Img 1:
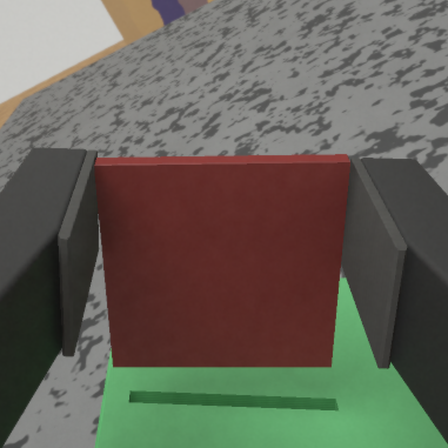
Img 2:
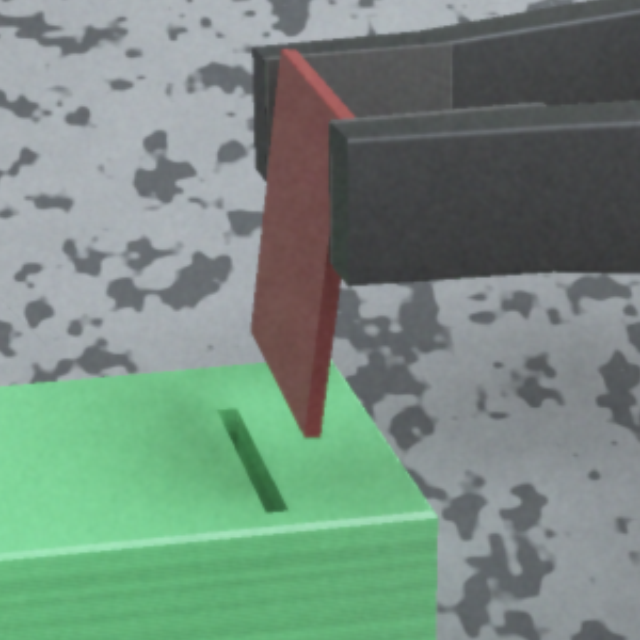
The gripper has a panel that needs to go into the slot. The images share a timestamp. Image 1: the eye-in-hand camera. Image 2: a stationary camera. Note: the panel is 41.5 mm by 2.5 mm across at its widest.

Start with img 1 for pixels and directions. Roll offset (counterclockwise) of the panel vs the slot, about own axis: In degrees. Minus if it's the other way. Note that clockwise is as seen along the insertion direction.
0

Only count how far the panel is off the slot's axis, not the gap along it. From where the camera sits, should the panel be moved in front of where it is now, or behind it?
behind

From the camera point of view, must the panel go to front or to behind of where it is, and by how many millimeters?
To behind, 5.0 mm

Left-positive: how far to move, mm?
-2.7 mm

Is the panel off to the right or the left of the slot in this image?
The left

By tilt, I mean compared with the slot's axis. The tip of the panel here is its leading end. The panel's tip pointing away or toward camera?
away

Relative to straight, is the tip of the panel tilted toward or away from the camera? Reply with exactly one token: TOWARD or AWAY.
AWAY
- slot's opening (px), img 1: [233, 400]
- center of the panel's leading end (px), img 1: [221, 363]
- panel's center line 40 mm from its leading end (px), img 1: [220, 186]
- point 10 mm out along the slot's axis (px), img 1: [235, 360]
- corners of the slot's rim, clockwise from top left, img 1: [130, 390], [335, 398], [339, 410], [128, 402]
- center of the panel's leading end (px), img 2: [283, 382]
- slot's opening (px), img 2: [250, 457]
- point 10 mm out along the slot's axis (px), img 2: [249, 396]
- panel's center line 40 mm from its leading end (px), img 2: [314, 121]
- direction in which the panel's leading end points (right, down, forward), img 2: [-0.06, 0.89, 0.44]
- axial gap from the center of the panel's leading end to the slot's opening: 13.1 mm
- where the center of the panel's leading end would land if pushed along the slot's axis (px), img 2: [284, 462]
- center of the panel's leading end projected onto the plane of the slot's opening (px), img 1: [218, 417]

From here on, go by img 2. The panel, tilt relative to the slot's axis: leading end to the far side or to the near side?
far side

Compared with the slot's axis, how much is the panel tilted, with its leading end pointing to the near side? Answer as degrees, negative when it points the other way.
-2
